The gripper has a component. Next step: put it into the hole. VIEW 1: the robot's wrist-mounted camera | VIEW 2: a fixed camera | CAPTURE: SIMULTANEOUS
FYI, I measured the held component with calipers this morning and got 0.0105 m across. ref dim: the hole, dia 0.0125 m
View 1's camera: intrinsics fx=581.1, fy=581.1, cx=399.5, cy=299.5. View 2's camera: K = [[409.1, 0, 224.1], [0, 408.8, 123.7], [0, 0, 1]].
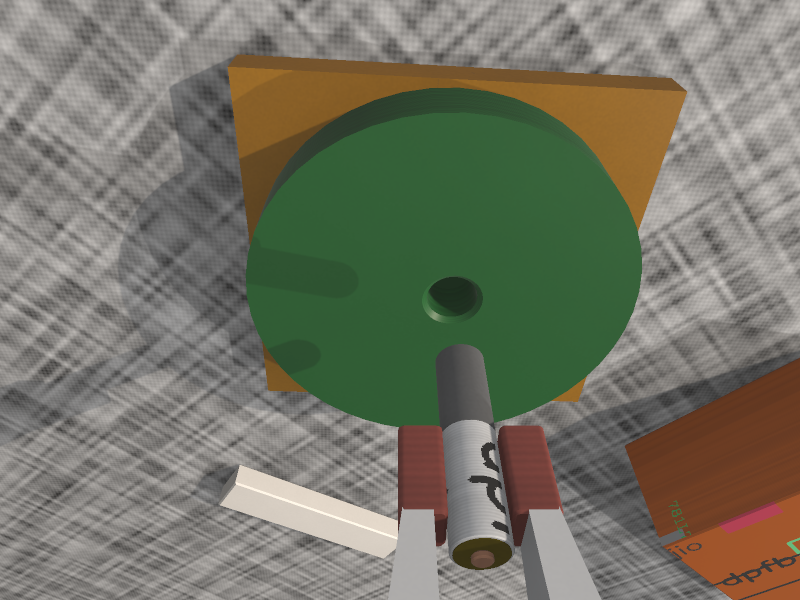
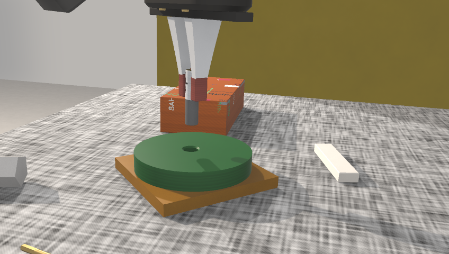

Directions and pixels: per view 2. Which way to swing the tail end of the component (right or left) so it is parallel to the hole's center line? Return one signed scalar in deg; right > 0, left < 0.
0

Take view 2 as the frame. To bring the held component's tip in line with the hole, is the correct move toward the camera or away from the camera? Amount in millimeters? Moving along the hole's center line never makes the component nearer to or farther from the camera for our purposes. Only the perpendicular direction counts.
0 mm
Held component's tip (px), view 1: (459, 360)
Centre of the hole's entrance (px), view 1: (452, 300)
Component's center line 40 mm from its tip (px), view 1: (479, 531)
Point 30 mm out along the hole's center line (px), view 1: (462, 390)
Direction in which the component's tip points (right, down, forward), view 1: [0.00, -0.62, 0.79]
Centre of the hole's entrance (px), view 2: (190, 148)
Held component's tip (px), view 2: (191, 124)
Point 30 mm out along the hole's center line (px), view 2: (191, 113)
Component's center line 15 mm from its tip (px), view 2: (191, 106)
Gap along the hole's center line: 21 mm
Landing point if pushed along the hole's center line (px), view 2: (191, 148)
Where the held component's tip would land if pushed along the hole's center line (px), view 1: (452, 301)
